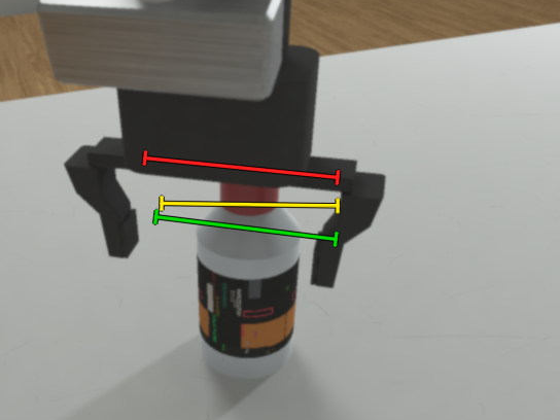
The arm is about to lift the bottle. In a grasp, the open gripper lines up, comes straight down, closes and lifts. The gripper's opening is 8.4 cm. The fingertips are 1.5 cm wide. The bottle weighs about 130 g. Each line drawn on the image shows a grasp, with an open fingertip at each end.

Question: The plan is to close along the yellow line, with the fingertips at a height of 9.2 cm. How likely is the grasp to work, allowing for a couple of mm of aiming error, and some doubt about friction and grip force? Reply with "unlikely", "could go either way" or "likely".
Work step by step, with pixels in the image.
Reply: Open fingertips: [161, 203] and [337, 205]
Way in: clear.
The fingers overlap it by 1.8 cm from their tips.
Width at the pads: 2.7 cm
Once gripped, the pads press on it head-on.
Weight: about 130 g
Center of mass: [247, 279], 0.0 cm horizontally from the middle of where it's gripped
The pads can hold that.
Answer: likely
